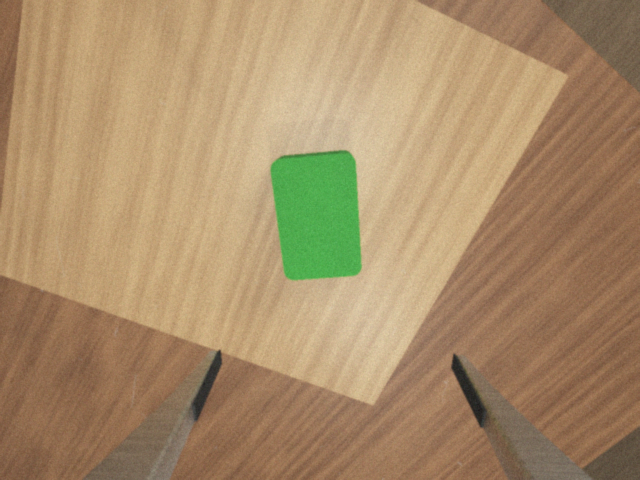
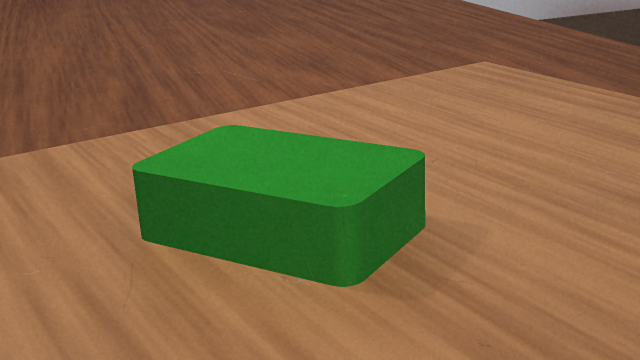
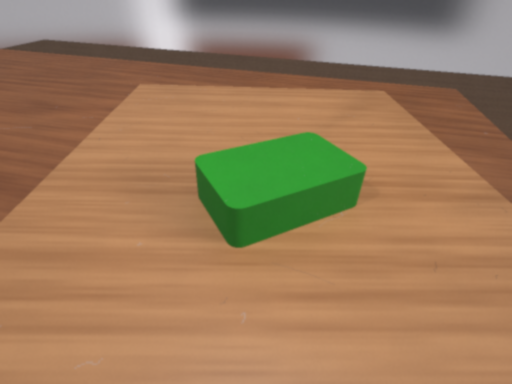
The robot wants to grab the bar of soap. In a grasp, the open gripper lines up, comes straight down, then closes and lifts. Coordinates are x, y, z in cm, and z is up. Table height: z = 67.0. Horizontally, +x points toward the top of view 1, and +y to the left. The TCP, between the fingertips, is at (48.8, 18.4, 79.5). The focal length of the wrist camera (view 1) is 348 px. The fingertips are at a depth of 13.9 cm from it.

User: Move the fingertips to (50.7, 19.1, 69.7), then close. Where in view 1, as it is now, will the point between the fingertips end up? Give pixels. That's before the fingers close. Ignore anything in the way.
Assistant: (321, 237)

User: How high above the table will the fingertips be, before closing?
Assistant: 2.7 cm

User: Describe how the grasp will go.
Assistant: The fingers miss it, and close on air.

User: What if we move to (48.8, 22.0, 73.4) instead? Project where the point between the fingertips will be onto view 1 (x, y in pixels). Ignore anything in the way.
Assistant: (270, 288)

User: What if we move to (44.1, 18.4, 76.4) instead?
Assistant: (333, 395)

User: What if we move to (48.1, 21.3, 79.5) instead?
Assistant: (264, 372)

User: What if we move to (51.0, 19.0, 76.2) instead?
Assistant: (321, 274)

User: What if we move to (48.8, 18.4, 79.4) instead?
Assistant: (335, 357)

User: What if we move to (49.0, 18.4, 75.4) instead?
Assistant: (334, 303)

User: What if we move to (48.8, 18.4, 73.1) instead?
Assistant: (333, 285)

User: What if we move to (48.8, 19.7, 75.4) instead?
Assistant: (308, 306)
